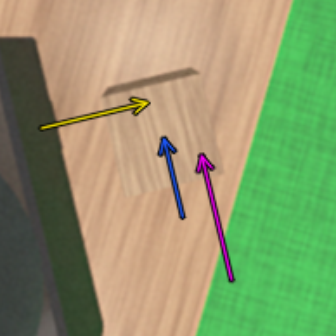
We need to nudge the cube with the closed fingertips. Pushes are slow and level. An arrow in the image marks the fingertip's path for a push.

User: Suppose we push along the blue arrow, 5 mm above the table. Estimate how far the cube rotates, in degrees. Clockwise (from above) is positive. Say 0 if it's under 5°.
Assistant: 0
